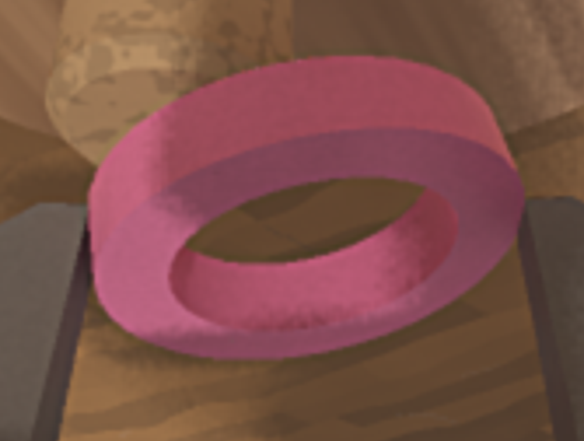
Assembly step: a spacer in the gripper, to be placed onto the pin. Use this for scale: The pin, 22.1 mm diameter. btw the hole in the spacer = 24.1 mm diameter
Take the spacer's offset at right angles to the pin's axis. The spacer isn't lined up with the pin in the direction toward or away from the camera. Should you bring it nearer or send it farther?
Nearer
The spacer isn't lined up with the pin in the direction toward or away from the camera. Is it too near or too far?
Too far
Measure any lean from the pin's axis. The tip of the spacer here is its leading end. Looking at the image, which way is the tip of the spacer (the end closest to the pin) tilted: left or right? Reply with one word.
left
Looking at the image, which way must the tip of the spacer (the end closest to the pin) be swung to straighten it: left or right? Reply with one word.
right
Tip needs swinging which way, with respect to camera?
Toward the camera.
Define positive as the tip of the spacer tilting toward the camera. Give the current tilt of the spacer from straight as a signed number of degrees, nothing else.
-2
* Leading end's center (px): (298, 192)
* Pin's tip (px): (166, 132)
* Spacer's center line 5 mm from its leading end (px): (310, 239)
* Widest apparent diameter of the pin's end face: 206 px
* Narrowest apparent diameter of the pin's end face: 118 px
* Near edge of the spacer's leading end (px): (313, 55)
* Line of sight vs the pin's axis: 54 degrees
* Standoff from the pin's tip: 0.5 cm
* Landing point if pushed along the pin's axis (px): (298, 149)
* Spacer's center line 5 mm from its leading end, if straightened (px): (298, 241)
